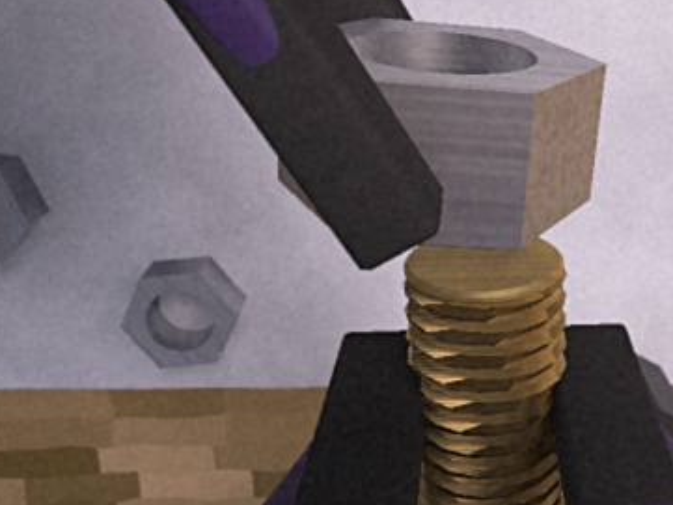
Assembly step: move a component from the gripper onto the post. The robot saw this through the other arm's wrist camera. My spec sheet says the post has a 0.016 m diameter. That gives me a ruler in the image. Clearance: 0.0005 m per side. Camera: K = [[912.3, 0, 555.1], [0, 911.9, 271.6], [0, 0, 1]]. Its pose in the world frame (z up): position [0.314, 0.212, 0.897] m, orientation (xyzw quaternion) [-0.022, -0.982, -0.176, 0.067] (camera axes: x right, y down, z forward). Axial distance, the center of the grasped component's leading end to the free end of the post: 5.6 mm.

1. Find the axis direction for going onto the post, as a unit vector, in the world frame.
[0.01, 1.00, -0.09]
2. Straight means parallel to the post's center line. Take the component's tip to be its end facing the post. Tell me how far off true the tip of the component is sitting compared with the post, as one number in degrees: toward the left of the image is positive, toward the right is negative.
5°
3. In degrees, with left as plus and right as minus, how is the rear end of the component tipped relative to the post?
-5°
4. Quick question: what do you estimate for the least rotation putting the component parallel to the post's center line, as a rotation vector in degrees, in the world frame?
[1, 0, 5]
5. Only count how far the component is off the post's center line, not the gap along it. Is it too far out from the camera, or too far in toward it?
Too far out from the camera, 3 mm.
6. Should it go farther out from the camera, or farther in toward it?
Farther in toward the camera, 3 mm.
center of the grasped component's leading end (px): (437, 193)
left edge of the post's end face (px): (408, 260)
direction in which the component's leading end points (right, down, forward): [-0.10, 0.90, 0.42]
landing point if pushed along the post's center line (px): (439, 246)
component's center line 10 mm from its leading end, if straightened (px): (431, 89)
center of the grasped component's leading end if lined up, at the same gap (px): (482, 203)
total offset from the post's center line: 0.5 cm
